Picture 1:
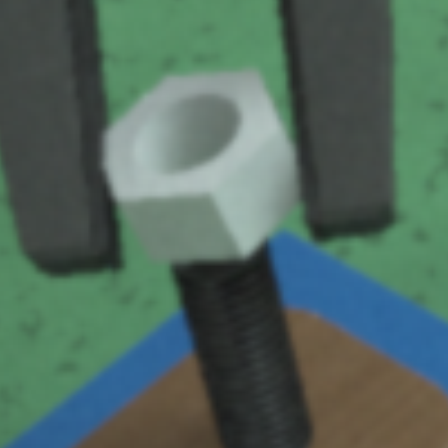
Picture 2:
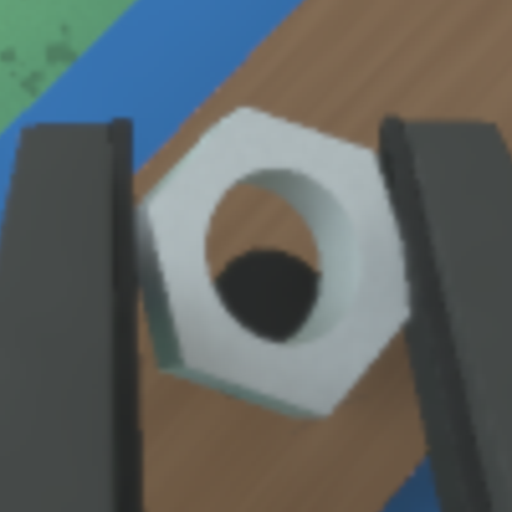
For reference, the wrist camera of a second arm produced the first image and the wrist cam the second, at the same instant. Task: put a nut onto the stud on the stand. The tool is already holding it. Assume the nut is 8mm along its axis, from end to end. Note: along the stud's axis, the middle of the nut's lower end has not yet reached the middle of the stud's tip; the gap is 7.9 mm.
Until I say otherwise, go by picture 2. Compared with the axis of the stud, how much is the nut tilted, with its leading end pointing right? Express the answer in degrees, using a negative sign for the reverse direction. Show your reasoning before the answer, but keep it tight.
Leading end at (249, 265)
10 mm back along its center line: (289, 252)
If it were straight, that would be at (260, 252)
The difference has a component of 29.1 px right
At about 15.79 px/mm, that's 29.1 / 15.79 = 1.8 mm
Its rear end leans asin(1.8 / 10) = 10° that way, so its leading end points left
Answer: -10
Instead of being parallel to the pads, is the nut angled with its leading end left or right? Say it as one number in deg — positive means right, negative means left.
-11
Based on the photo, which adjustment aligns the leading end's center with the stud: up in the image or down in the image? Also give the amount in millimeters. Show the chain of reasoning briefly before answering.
Leading end at (249, 265), stud at (273, 321)
Gap along the axis ≈ 7.9 mm
Pushed straight on, it lands at (241, 274)
Its miss has a component of 47.0 px up in the image
Scale that way ≈ 15.29 px/mm
Offset = 47.0 / 15.29 = 3.1 mm
Answer: Down, 3.1 mm
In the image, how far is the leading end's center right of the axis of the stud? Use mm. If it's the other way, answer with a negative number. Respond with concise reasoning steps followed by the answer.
Leading end at (249, 265), stud at (273, 321)
Gap along the axis ≈ 7.9 mm
Pushed straight on, it lands at (241, 274)
Its miss has a component of 28.8 px left
Scale that way ≈ 13.68 px/mm
Offset = 28.8 / 13.68 = 2.1 mm
Answer: -2.1
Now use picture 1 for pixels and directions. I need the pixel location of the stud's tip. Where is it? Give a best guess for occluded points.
(216, 242)
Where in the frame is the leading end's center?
(222, 199)
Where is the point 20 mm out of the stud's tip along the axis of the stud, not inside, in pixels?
(173, 80)
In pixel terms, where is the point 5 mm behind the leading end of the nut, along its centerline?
(202, 161)
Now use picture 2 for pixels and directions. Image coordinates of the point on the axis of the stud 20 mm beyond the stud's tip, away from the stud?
(301, 304)
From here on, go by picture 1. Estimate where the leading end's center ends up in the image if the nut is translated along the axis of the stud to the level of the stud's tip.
(238, 261)
